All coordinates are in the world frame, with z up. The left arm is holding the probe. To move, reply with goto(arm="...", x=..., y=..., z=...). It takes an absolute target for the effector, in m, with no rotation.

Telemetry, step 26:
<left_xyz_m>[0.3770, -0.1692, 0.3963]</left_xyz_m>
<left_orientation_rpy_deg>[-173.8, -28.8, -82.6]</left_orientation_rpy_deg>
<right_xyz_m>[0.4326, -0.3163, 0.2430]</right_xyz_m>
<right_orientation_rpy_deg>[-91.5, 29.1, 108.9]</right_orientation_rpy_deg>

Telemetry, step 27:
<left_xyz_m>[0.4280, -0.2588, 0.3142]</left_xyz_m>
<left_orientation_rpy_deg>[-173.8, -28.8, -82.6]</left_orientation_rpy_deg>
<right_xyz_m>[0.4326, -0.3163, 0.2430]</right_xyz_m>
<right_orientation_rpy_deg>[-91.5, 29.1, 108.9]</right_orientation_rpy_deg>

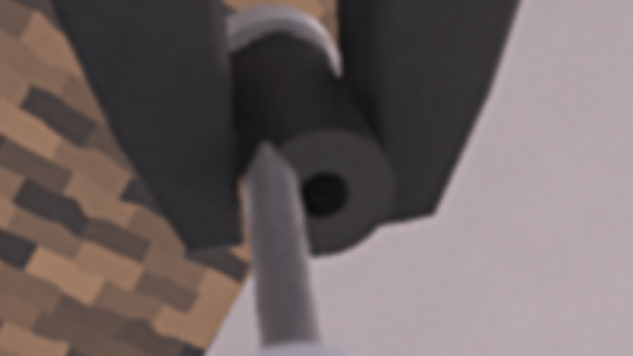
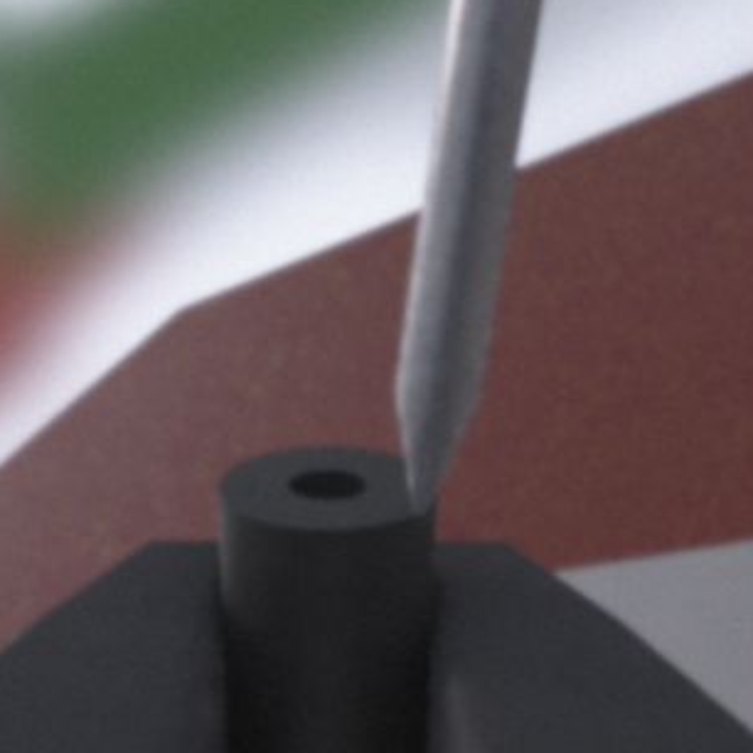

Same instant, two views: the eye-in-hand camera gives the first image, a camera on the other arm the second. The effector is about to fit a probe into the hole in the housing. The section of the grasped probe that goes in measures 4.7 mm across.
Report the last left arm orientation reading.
[-173.8, -28.8, -82.6]
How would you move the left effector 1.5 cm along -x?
goto(arm="left", x=0.4130, y=-0.2588, z=0.3142)
